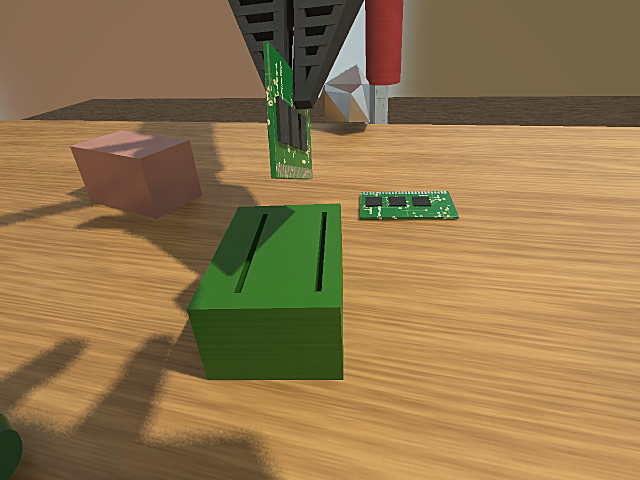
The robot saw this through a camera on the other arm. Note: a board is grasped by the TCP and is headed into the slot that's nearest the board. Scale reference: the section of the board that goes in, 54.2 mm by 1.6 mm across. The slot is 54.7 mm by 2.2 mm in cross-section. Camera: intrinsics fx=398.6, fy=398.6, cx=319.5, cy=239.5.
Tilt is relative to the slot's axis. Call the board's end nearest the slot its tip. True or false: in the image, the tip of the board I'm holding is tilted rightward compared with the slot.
False

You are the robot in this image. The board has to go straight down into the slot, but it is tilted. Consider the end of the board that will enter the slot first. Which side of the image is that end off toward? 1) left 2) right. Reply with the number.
1

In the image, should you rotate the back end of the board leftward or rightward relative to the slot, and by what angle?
Leftward, 2°

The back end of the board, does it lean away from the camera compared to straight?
Yes

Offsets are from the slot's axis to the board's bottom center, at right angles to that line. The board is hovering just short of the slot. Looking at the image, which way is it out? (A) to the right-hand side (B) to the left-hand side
B
